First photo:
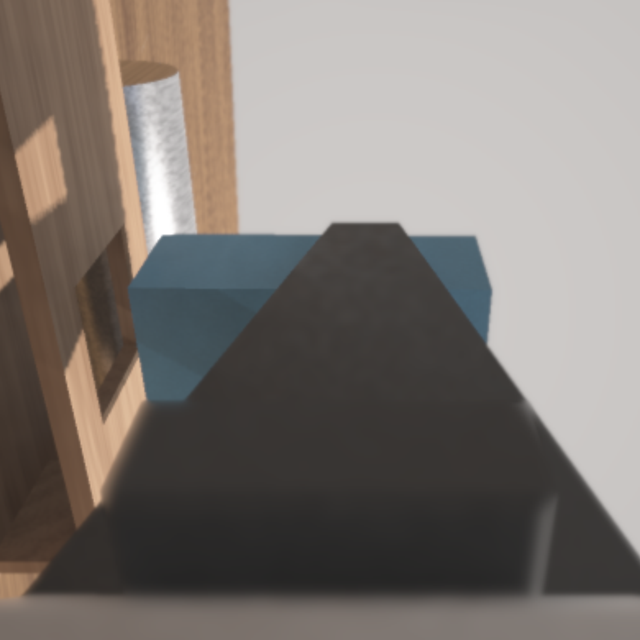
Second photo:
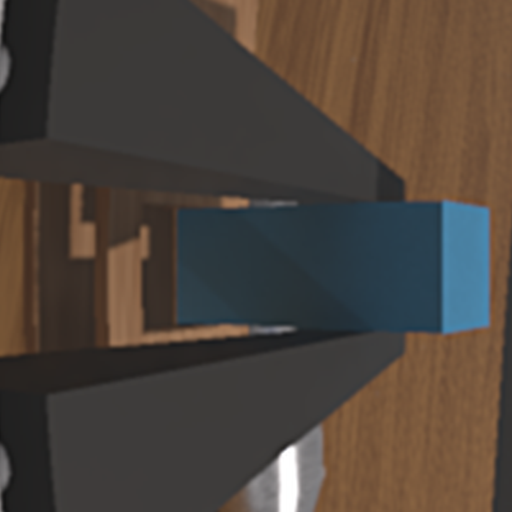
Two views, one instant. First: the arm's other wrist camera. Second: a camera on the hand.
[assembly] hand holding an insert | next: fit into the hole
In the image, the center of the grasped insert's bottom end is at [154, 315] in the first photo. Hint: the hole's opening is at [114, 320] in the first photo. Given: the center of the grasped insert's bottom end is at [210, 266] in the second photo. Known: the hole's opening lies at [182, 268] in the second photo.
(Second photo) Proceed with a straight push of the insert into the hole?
No. Shift the insert 1 mm nearer to the camera. Then push it straight in.
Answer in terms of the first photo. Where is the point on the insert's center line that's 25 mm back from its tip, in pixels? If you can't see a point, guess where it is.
[294, 316]
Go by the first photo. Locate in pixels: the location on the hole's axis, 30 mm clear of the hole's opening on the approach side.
[282, 321]
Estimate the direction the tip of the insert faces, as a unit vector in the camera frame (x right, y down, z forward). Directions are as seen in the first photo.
[-1.00, -0.01, -0.01]
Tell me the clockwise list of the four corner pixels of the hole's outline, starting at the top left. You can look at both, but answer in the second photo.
[143, 204], [218, 211], [218, 324], [143, 331]
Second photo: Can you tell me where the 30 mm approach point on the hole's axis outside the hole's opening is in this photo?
[298, 268]
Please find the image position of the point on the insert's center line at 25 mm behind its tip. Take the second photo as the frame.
[310, 266]
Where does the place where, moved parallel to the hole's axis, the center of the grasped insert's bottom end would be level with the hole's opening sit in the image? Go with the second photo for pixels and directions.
[185, 266]
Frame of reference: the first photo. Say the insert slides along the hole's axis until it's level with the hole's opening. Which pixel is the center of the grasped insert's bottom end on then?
[115, 315]
